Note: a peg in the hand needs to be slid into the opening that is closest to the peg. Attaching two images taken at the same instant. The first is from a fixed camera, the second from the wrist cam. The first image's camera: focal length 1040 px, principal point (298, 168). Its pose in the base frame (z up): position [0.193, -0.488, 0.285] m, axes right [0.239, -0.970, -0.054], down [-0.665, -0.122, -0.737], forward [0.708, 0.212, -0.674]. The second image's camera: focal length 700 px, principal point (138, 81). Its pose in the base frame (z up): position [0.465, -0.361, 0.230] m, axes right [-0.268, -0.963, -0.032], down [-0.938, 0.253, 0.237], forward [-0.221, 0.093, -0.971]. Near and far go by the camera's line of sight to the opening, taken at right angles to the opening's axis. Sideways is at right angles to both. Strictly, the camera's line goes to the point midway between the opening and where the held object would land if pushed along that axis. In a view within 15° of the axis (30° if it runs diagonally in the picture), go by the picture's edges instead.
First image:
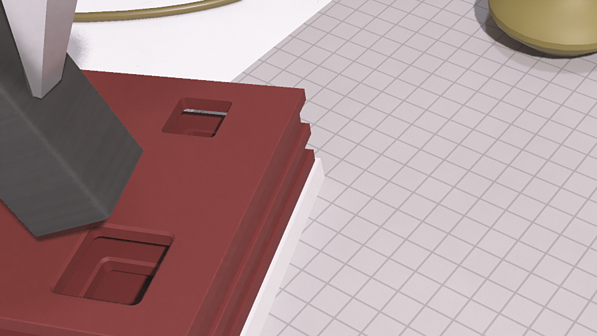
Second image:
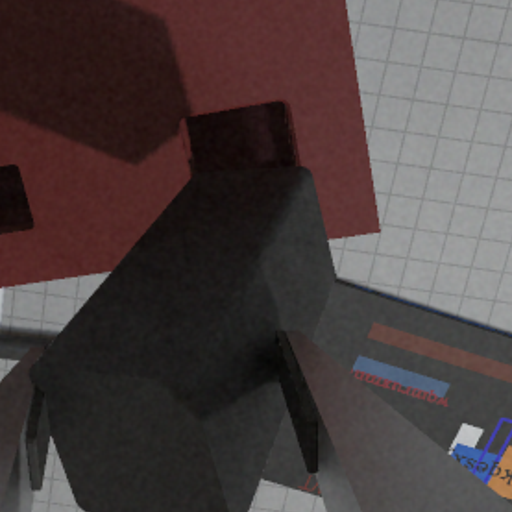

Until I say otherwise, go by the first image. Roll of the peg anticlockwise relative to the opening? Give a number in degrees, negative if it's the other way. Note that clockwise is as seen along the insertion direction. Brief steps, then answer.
Across its leading end, its midline runs from (69, 228) to (107, 158)
Matched to the opening, that would run from (67, 228) to (109, 158)
So it's rolled about 3° anticlockwise
Answer: 3
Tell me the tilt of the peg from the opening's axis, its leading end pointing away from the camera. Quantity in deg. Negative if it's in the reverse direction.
-12
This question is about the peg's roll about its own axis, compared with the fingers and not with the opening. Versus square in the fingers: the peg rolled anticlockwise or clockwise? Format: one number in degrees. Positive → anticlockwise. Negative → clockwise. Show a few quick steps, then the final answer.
Across its leading end, its midline runs from (69, 228) to (107, 158)
Square in the fingers, that would run from (61, 229) to (115, 157)
So it's rolled about 13° anticlockwise
Answer: 13
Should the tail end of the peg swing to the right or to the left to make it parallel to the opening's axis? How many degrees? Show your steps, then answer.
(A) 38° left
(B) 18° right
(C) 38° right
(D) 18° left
Leading end at (89, 192)
30 mm back along its center line: (26, 117)
If it were straight, that would be at (61, 112)
The difference has a component of 35.1 px to the left
At about 3.71 px/mm, that's 35.1 / 3.71 = 9.5 mm
Its tail end leans asin(9.5 / 30) = 18° that way, so its leading end points to the right
Answer: B
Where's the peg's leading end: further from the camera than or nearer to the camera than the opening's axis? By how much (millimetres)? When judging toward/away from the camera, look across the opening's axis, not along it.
4.9 mm nearer
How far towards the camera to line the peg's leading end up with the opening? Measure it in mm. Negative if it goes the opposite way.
-4.9
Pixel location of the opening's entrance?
(113, 261)
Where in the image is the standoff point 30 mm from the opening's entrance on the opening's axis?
(89, 192)
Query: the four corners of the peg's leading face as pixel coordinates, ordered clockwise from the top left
(71, 168), (145, 147), (109, 218), (32, 237)
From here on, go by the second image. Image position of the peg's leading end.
(262, 226)
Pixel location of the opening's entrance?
(240, 160)
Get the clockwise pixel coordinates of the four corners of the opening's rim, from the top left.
(177, 119), (285, 100), (303, 201), (198, 217)
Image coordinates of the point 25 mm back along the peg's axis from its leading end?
(225, 288)
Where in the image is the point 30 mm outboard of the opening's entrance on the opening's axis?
(245, 205)
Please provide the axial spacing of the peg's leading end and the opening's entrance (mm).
34.3
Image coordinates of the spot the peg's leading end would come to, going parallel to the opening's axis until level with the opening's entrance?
(254, 171)
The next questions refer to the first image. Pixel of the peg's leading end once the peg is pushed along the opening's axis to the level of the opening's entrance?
(117, 272)
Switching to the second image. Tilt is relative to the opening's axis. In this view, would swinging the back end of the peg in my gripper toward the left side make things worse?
Yes
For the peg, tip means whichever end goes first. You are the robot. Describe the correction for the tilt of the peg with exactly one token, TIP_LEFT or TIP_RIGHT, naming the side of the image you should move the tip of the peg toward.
TIP_LEFT
